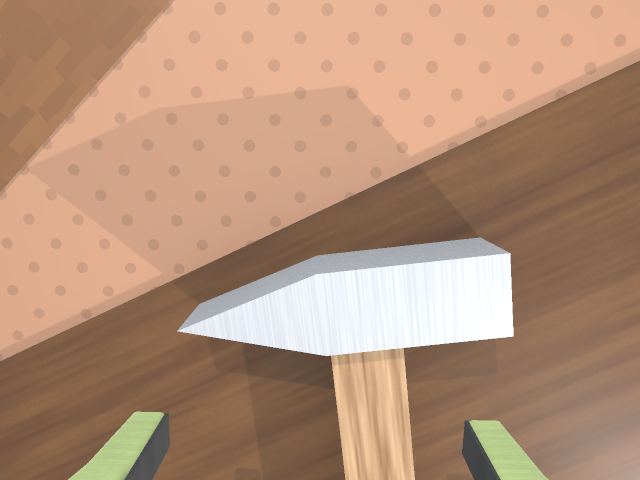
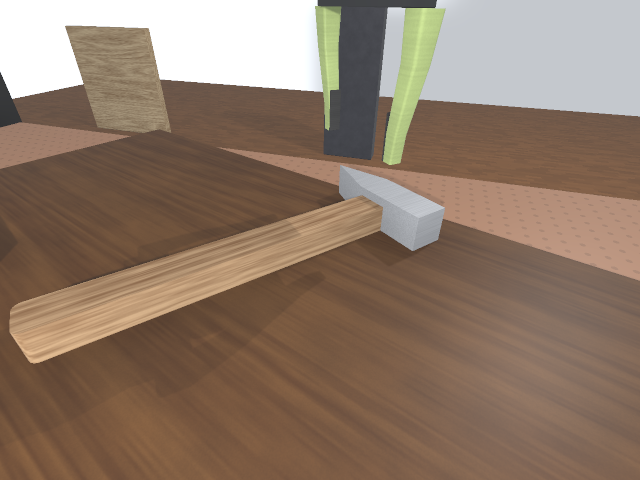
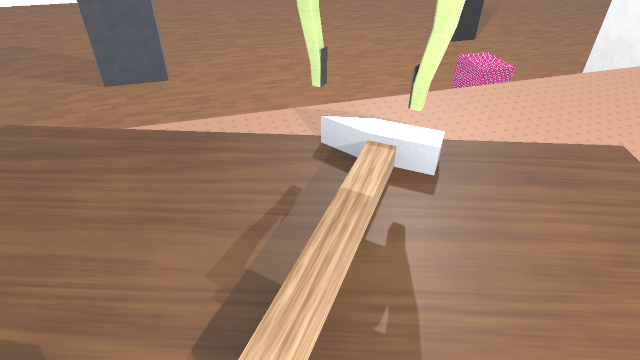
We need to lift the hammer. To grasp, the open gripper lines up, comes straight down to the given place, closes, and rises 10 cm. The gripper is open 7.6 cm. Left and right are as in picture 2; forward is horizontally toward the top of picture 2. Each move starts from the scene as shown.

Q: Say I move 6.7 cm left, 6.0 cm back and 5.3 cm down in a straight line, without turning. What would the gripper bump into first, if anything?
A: Nothing

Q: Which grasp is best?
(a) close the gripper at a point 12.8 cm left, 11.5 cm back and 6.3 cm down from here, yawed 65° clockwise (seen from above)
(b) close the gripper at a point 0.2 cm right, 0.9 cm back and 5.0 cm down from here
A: (b)

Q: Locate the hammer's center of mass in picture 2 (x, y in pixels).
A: (372, 211)
